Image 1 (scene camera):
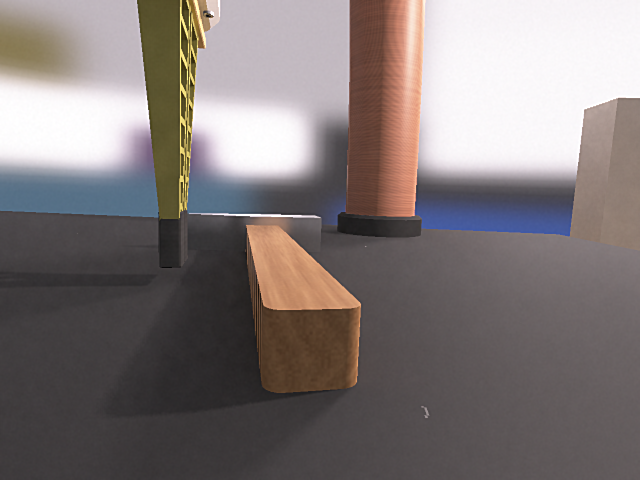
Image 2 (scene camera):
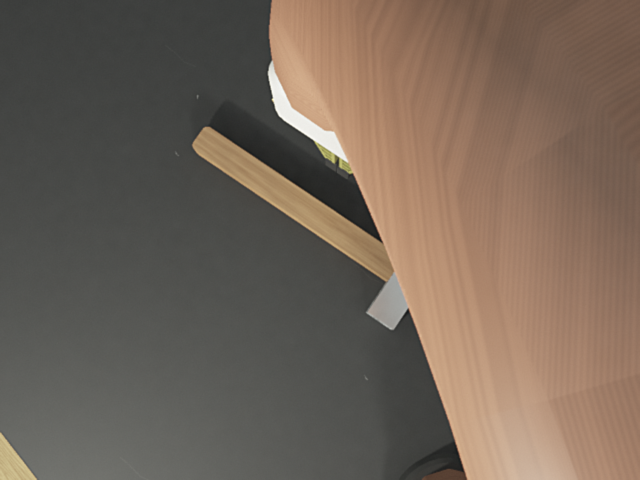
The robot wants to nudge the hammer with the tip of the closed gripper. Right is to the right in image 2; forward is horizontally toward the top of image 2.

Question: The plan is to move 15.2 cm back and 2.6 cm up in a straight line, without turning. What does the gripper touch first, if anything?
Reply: The hammer
